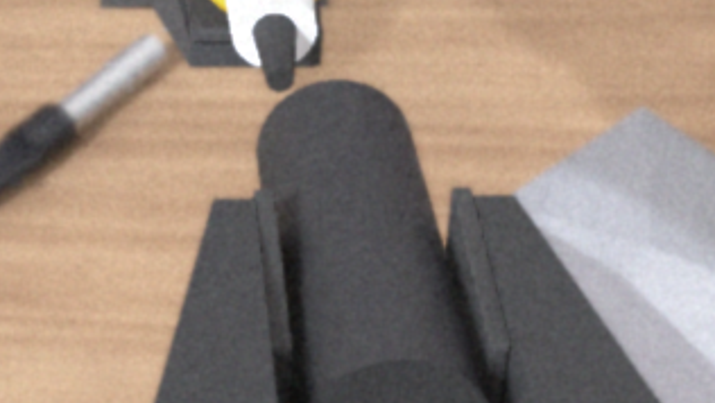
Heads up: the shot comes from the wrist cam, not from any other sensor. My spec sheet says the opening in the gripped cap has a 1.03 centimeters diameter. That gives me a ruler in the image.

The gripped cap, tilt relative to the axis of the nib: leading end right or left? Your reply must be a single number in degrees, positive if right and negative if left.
-1
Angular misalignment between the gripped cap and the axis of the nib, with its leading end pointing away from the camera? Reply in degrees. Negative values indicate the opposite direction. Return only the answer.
6
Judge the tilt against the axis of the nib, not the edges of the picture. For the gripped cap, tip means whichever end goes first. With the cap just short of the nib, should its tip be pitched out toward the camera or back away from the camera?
Out toward the camera
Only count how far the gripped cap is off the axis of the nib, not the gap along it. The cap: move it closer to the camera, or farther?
Farther
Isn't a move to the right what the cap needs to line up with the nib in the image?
No
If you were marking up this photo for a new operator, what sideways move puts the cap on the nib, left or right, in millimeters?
Left, 4 mm
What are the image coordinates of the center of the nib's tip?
[280, 80]
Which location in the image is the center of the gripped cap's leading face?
[334, 148]
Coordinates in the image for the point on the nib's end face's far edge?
[282, 92]
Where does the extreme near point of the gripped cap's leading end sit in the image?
[324, 78]
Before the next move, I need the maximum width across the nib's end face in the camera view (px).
29
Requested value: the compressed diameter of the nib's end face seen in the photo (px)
24
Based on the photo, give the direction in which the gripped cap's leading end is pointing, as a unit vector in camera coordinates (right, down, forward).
[-0.07, -0.47, 0.88]
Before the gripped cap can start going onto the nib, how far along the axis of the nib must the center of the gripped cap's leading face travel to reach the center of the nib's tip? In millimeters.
14 mm
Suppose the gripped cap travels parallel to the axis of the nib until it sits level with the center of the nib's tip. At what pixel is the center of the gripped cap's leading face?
[320, 66]
